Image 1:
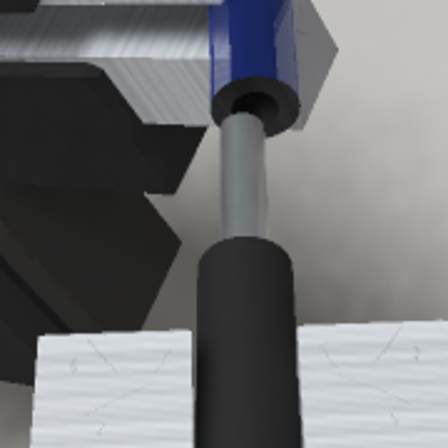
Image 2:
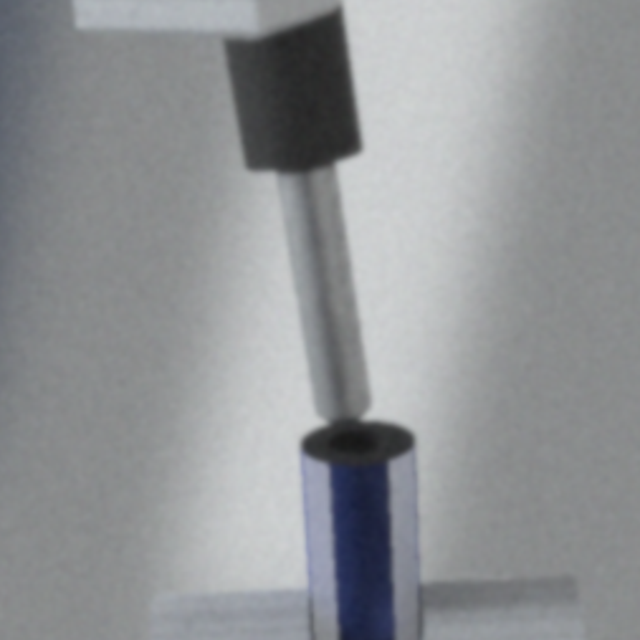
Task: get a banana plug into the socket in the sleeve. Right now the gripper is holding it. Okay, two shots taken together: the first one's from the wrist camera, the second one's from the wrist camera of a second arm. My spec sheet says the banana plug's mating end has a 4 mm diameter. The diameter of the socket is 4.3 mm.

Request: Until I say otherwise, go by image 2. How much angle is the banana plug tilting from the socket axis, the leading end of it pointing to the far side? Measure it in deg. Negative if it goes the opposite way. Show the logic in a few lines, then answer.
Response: Leading end at [345, 416]
20 mm back along its center line: [299, 126]
If it were straight, that would be at [330, 125]
The difference has a component of 2.0 px to the far side
At about 3.17 px/mm, that's 2.0 / 3.17 = 0.6 mm
Its tail end leans asin(0.6 / 20) = 2° that way, so its leading end points to the near side
Answer: -2

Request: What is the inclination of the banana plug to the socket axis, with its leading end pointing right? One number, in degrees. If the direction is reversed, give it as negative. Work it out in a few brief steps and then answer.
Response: Leading end at [345, 416]
20 mm back along its center line: [299, 126]
If it were straight, that would be at [330, 125]
The difference has a component of 31.5 px left
At about 15.67 px/mm, that's 31.5 / 15.67 = 2.0 mm
Its tail end leans asin(2.0 / 20) = 6° that way, so its leading end points right
Answer: 6

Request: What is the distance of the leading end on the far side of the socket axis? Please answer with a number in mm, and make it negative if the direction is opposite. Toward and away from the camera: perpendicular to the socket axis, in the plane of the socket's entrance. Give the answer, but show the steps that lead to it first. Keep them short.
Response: Image 2: leading end at [345, 416], socket at [357, 442]
Image 1: leading end at [241, 126], socket at [255, 108]
Let g be the gap along the axis, d the offset away from image 2's camera, and s the offset to the right in image 2
s ≈ -0.8 mm
In image 2 it looks 1.8 mm out along the axis: 0.92 g + 0.39 d = 1.8
In image 1 it looks -1.3 mm across the axis (right is positive): 0.92 d + 0.39 s = -1.3
Solving: g = 2.4 mm, d = -1.1 mm
Answer: -1.1

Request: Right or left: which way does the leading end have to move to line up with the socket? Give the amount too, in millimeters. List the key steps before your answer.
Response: Leading end at [345, 416], socket at [357, 442]
Gap along the axis ≈ 2.4 mm
Pushed straight in, it lands at [346, 448]
Its miss has a component of 11.3 px left
Scale that way ≈ 14.29 px/mm
Offset = 11.3 / 14.29 = 0.8 mm
Answer: 0.8 mm right

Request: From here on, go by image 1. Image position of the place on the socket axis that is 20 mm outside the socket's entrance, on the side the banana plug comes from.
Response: [263, 282]

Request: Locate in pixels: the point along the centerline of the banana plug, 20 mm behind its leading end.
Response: [245, 287]

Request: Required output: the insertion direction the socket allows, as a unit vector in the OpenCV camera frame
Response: [-0.04, -0.76, 0.65]

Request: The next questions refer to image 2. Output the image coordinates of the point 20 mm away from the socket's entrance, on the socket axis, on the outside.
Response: [344, 159]

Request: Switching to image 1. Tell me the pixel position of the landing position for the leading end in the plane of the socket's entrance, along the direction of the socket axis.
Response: [241, 106]
